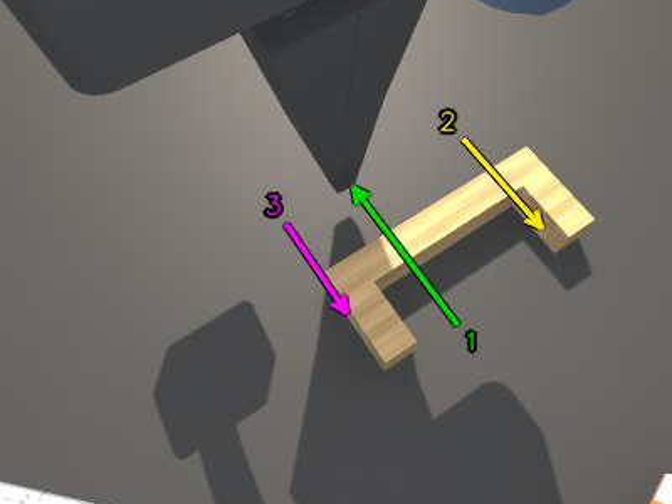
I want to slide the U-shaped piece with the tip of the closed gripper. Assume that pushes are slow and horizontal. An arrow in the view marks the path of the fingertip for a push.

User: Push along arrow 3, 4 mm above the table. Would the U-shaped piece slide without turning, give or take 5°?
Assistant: No

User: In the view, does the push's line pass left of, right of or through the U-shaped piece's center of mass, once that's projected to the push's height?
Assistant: Left of it

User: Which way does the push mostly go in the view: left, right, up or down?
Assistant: down
